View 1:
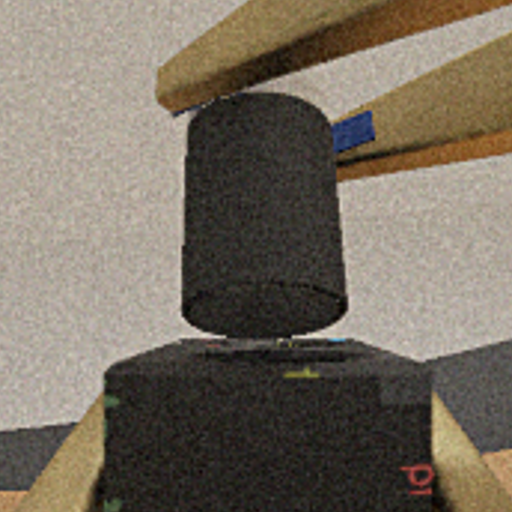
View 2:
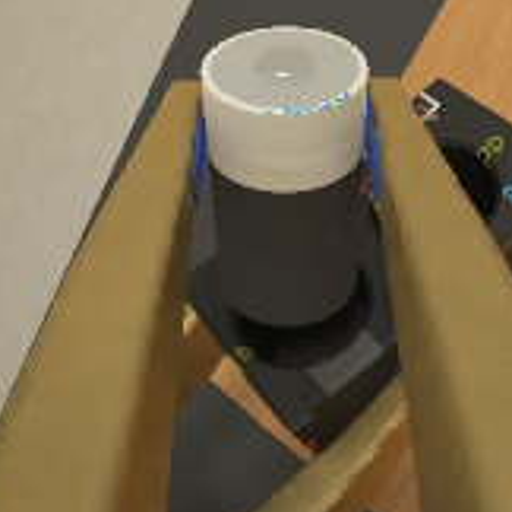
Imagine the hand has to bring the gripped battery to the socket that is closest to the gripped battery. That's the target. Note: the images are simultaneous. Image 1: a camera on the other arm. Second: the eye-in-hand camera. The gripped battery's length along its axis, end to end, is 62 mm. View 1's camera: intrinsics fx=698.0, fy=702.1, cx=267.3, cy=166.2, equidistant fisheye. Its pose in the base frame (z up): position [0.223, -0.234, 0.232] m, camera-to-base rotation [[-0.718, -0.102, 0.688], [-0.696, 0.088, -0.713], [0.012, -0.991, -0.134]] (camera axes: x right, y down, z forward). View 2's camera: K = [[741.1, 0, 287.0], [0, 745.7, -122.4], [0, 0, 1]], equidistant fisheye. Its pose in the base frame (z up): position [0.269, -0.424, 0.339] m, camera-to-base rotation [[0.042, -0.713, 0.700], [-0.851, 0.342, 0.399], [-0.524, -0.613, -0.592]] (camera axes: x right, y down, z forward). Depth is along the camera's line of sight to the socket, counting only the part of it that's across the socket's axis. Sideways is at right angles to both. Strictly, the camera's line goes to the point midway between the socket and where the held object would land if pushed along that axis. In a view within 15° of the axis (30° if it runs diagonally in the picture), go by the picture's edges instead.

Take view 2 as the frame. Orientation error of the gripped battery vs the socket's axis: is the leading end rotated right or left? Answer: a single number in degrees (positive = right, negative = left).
-20
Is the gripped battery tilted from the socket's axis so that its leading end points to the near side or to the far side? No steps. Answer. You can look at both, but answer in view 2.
Near side
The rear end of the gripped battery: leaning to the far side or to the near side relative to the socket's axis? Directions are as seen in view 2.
Far side
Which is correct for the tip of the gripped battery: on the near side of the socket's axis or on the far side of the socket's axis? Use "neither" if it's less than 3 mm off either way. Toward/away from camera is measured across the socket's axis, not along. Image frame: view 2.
Far side
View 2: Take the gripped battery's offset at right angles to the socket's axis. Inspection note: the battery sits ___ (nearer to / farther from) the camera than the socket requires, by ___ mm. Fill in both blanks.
Farther from, 3.9 mm
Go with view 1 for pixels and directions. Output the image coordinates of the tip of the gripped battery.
(264, 315)
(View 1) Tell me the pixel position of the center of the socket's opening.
(283, 356)
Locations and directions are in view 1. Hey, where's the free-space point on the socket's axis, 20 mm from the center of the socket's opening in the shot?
(283, 253)
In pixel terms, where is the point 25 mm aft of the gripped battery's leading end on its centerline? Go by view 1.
(261, 203)
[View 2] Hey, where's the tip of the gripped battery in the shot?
(288, 275)
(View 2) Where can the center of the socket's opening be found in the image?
(300, 303)
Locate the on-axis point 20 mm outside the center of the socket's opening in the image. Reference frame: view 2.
(275, 266)
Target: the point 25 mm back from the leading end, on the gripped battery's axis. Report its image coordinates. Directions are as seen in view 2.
(286, 201)
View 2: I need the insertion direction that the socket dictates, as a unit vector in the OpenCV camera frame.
[0.29, 0.83, 0.48]
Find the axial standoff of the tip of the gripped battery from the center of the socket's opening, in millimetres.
8.0 mm
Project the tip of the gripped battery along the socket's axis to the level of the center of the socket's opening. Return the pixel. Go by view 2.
(297, 290)
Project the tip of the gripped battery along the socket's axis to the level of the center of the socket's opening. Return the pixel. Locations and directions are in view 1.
(264, 355)
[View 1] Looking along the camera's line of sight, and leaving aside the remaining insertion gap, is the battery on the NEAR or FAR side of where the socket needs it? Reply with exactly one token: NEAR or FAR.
FAR
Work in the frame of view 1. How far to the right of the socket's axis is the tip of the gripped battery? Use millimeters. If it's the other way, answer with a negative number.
-3.7
